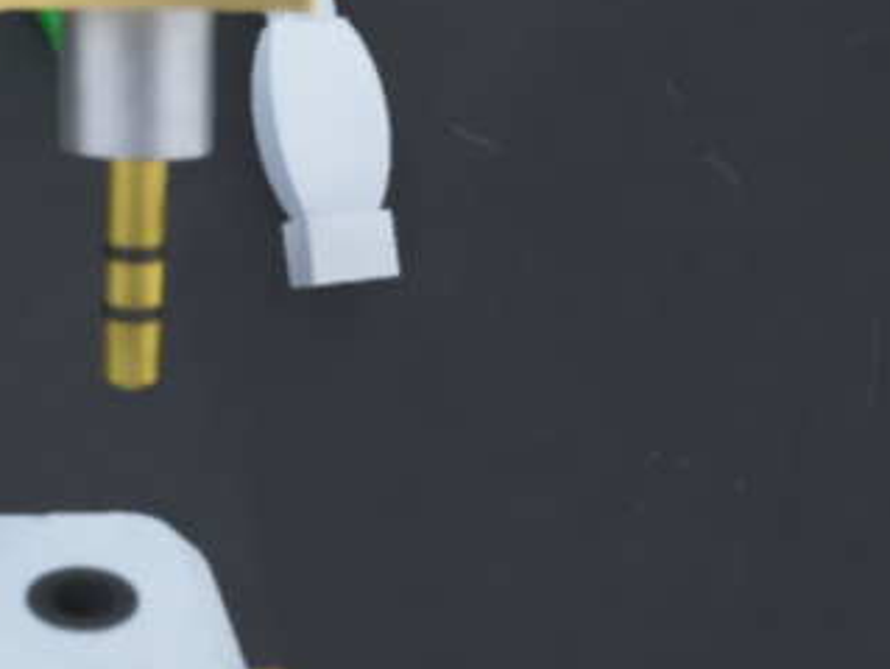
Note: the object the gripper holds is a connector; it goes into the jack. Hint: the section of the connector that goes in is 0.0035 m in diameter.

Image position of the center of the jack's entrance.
[82, 598]
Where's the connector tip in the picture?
[129, 381]
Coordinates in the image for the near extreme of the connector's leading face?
[129, 389]
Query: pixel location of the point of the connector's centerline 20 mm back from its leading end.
[135, 38]
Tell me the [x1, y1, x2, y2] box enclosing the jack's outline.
[48, 579, 115, 618]
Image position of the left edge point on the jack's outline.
[48, 596]
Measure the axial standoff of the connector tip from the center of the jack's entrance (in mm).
10.1 mm
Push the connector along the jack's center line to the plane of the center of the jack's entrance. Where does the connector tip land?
[120, 528]
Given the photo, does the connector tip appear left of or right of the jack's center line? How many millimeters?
right, 2.1 mm
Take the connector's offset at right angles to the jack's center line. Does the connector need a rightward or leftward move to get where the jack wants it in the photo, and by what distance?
Leftward, 2.1 mm
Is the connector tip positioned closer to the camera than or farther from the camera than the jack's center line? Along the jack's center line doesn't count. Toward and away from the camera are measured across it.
farther
